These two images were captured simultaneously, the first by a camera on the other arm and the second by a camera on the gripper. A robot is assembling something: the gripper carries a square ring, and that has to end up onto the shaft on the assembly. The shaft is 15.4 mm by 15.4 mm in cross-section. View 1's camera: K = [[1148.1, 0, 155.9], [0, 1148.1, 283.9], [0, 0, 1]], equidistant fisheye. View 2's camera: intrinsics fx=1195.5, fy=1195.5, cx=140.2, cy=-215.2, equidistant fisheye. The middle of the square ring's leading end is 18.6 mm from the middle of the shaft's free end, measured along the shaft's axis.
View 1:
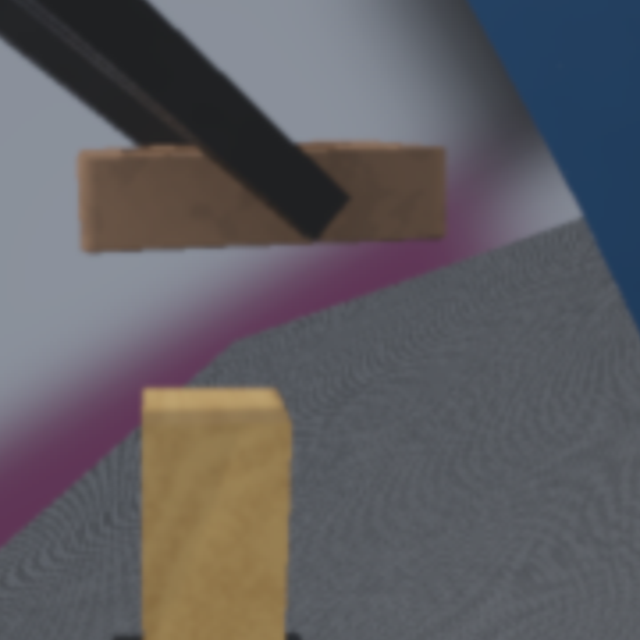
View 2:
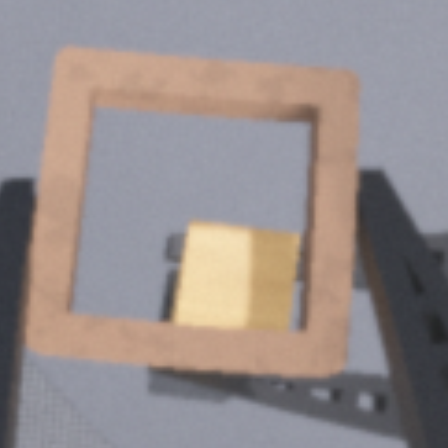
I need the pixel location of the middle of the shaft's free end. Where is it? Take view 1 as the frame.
(213, 405)
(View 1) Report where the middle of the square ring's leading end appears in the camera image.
(245, 228)
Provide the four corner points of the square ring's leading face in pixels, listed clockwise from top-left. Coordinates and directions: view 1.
(83, 221), (366, 210), (451, 239), (80, 254)
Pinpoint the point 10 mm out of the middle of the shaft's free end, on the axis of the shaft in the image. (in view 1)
(214, 315)
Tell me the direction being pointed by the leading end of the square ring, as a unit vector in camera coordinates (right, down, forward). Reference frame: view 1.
[0.04, 0.99, 0.14]
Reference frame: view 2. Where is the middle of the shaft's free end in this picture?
(238, 280)
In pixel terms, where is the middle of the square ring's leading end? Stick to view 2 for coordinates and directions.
(194, 221)
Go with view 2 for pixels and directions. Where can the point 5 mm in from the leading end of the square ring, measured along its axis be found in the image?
(195, 214)
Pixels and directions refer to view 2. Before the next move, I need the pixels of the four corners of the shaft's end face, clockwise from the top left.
(190, 220), (300, 233), (287, 341), (174, 327)
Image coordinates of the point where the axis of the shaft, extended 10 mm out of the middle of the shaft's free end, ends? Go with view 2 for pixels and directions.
(244, 269)
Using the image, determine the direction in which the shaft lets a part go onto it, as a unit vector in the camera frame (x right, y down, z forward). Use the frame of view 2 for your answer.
[0.00, 0.53, 0.85]
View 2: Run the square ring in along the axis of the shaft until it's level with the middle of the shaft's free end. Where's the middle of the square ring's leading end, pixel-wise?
(187, 246)
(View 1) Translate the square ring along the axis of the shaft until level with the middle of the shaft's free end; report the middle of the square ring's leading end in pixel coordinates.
(243, 389)
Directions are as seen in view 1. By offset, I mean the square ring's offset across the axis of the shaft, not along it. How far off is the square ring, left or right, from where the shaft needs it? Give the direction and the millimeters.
3.3 mm right
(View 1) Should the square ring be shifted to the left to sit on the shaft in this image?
Yes
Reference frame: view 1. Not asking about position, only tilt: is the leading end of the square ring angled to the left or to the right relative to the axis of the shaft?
right
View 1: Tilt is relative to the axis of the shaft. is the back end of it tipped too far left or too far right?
left
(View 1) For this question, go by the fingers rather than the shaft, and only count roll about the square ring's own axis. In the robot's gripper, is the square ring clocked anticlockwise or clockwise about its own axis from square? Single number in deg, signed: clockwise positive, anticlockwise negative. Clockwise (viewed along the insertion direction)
7
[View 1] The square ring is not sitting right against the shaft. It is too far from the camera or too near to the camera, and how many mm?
Too far from the camera, by 7.7 mm.
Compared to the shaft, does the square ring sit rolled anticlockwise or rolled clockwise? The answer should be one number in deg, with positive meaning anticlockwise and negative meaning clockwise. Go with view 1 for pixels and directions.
3
